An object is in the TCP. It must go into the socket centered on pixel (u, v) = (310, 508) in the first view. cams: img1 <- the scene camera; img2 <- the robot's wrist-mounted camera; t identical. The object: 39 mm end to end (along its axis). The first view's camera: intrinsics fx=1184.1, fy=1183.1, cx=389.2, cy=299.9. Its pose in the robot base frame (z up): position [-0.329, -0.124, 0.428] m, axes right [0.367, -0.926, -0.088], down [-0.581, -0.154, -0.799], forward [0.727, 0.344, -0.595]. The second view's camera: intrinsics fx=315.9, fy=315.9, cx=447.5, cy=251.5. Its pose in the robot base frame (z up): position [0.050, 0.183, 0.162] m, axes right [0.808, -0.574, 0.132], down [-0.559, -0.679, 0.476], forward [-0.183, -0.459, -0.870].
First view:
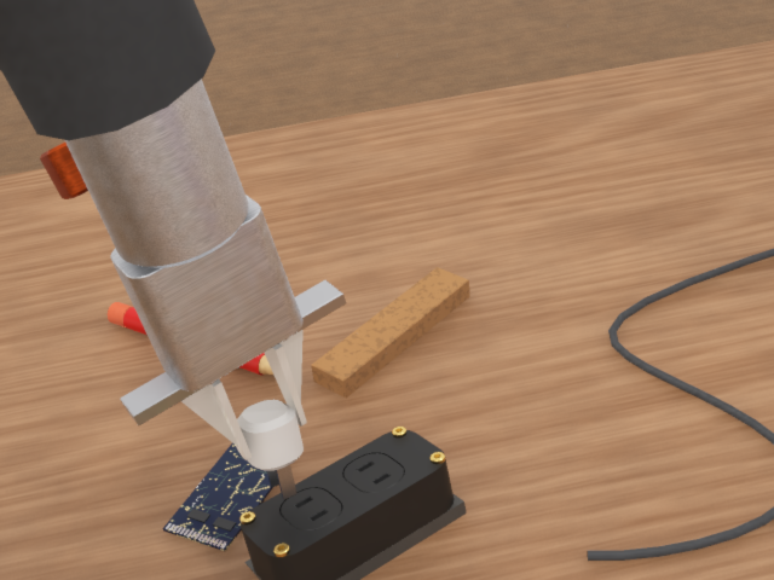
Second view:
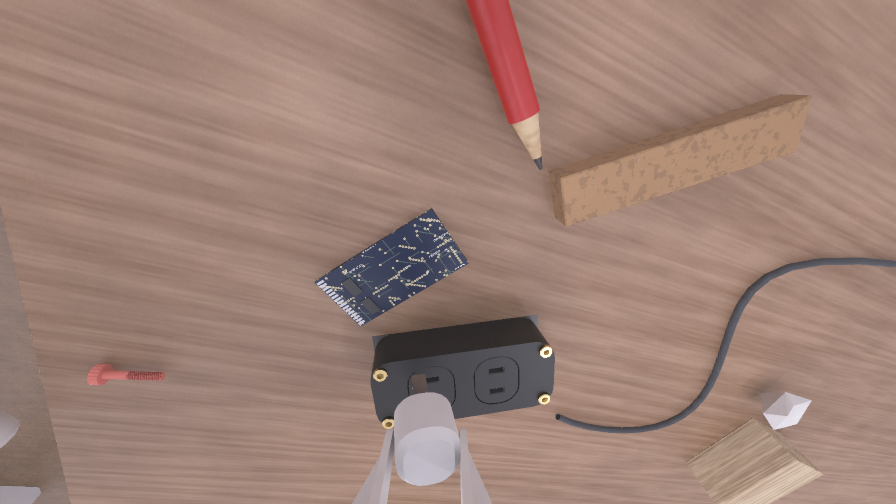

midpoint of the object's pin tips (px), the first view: [283, 490]
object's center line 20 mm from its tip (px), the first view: [274, 451]
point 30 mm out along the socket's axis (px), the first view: [295, 452]
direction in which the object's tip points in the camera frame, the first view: [0.17, 0.91, 0.39]
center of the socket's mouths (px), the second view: [432, 390]
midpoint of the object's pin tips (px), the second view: [418, 387]
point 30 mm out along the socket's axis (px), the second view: [437, 444]
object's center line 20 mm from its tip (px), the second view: [423, 420]
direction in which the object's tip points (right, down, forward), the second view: [-0.18, -0.25, 0.95]
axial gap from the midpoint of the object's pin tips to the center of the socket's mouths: 8 mm
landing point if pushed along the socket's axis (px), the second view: [418, 376]
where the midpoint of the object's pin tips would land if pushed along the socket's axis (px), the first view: [287, 504]

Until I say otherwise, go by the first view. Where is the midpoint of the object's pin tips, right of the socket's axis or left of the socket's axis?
left

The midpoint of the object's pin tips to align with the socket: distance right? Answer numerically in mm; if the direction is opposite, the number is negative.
9

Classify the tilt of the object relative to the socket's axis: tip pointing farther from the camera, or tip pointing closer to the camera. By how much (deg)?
5° closer

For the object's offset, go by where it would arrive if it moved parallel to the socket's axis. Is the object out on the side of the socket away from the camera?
Yes

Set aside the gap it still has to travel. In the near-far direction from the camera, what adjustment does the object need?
Move it nearer the camera.

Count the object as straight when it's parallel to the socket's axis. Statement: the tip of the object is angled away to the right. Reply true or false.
false

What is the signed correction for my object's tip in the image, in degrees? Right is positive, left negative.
2°

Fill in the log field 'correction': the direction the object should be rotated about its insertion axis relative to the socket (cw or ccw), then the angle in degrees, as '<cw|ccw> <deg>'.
ccw 4

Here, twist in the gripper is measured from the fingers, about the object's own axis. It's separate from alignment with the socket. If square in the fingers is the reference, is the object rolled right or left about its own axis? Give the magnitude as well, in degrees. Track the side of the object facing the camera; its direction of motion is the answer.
1° right

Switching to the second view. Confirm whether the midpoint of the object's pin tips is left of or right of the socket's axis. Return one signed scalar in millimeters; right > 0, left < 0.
-6

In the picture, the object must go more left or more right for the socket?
More right
